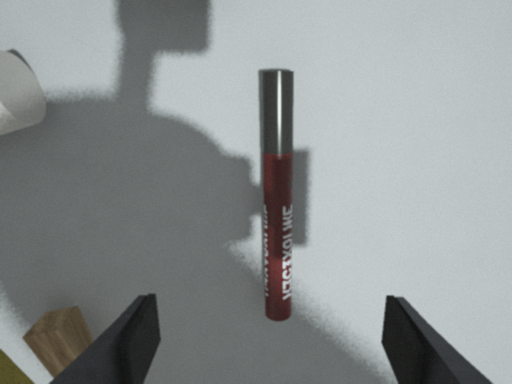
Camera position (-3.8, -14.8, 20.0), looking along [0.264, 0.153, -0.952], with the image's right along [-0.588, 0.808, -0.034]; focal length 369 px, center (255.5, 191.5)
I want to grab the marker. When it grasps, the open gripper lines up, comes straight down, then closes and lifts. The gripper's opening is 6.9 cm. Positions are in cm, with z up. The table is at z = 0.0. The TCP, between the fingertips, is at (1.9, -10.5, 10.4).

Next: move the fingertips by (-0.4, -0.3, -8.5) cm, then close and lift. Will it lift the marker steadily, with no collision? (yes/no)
no

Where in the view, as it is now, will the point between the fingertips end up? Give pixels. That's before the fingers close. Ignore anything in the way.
(270, 207)

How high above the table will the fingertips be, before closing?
1.9 cm

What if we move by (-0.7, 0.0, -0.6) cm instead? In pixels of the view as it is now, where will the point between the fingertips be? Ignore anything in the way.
(282, 291)

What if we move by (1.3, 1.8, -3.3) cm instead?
(286, 311)
